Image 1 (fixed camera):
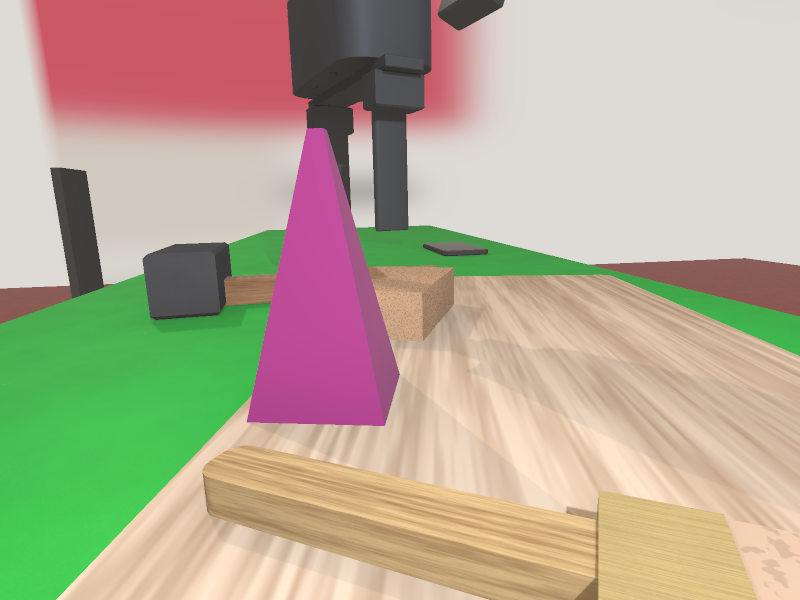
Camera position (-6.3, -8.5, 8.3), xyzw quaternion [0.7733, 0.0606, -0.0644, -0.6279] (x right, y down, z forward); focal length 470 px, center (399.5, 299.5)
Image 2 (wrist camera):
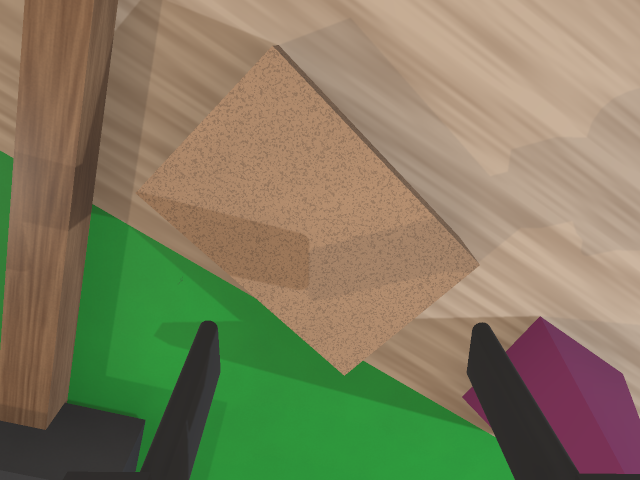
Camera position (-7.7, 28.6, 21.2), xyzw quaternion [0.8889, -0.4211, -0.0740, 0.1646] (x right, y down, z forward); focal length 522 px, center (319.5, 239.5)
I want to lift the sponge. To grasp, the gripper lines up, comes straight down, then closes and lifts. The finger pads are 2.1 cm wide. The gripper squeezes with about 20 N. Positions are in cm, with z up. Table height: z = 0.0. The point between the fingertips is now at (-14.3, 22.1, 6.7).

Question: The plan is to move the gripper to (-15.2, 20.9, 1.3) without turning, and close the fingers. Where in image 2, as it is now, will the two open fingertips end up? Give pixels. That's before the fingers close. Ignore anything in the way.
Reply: (250, 307) and (436, 308)

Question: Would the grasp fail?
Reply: Yes.
